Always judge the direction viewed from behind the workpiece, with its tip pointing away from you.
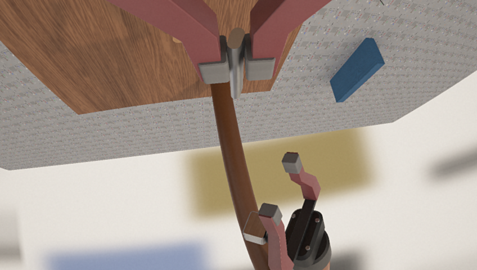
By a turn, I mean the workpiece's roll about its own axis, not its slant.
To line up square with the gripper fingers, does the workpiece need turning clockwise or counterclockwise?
counterclockwise
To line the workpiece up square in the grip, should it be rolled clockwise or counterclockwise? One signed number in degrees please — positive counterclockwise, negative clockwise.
21
